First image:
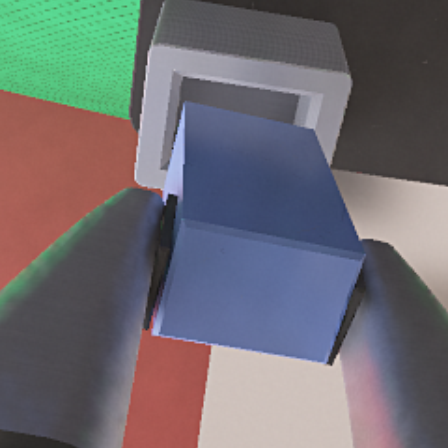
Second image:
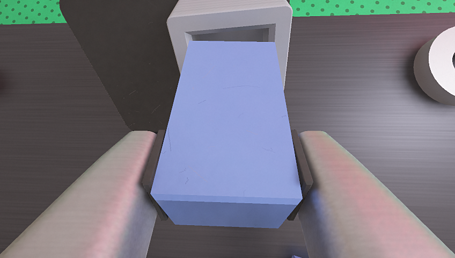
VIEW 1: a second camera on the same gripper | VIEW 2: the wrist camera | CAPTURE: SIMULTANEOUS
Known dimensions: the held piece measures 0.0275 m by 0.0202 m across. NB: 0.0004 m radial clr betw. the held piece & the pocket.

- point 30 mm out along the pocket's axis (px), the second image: (233, 109)

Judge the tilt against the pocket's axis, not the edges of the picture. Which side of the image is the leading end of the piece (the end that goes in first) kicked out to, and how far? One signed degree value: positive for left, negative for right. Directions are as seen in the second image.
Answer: -2°

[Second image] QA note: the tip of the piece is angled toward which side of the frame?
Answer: Right
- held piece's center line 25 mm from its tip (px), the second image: (229, 119)
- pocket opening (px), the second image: (231, 61)
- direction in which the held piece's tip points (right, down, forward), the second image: [0.03, -0.80, 0.60]
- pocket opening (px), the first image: (239, 132)
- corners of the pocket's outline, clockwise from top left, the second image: (190, 37), (269, 29), (267, 81), (200, 86)

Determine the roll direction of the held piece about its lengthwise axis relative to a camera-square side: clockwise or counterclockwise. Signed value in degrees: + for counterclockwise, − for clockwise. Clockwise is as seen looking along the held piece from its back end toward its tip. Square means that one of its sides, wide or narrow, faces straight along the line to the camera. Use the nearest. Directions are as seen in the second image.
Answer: 1
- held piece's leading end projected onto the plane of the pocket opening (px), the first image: (238, 139)
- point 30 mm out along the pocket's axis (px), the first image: (237, 213)
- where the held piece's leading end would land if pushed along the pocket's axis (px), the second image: (231, 56)
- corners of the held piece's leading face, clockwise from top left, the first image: (188, 104), (308, 130), (284, 207), (168, 183)

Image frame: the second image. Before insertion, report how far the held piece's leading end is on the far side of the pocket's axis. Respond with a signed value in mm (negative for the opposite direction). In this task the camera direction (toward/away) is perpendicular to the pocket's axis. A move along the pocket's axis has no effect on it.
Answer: -1.8

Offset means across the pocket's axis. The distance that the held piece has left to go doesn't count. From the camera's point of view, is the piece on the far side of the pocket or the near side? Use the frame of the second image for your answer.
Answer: The near side
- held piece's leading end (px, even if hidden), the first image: (238, 157)

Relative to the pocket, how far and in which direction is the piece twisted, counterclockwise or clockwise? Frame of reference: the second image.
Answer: It's twisted 5° clockwise.

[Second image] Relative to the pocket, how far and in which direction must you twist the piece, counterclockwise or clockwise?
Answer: Twist it 5° counterclockwise.
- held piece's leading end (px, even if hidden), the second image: (231, 65)

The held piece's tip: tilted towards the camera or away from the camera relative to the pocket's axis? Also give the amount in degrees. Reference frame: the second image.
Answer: 9° towards

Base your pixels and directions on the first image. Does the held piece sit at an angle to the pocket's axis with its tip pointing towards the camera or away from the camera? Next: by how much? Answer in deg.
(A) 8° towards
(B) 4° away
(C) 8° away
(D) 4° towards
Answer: C

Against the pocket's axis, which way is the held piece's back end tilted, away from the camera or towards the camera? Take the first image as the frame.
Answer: towards

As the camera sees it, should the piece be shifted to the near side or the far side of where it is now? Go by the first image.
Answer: the near side
